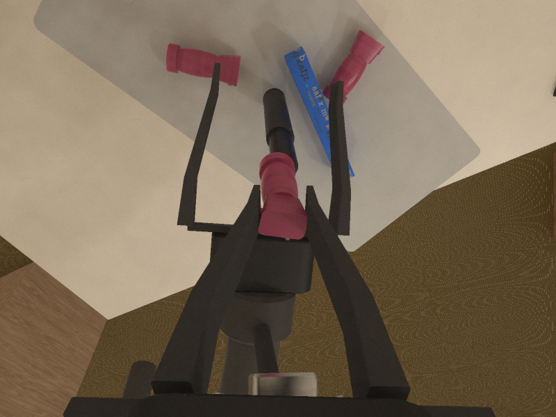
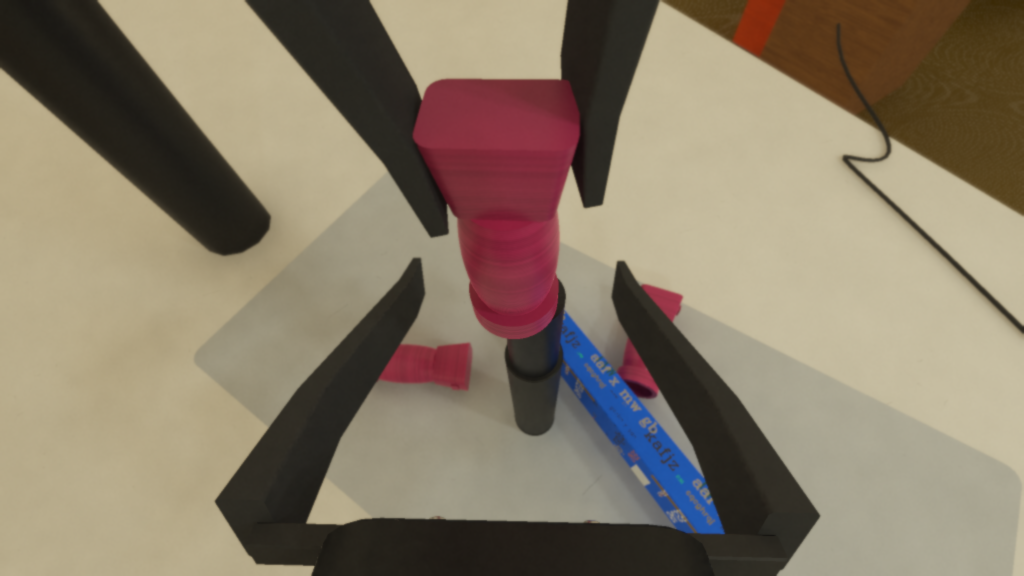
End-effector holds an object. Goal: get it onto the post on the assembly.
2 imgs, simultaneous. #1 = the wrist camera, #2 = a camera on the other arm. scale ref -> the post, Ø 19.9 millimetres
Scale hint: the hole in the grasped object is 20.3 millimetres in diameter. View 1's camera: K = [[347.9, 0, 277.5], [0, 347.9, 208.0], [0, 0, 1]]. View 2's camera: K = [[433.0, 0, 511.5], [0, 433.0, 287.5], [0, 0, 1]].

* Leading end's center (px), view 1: (276, 168)
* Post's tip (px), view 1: (284, 166)
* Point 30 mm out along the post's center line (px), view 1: (288, 188)
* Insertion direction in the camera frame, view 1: [-0.06, -0.58, 0.81]
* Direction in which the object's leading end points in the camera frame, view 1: [-0.06, -0.58, 0.81]
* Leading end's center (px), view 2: (514, 300)
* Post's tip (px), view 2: (533, 295)
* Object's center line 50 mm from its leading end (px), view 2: (504, 184)
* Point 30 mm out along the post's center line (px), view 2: (532, 236)
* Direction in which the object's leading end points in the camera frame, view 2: [0.05, 0.50, 0.87]
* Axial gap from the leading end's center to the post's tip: 0.2 mm
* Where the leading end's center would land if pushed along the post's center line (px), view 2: (514, 300)
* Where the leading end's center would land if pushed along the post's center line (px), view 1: (276, 167)
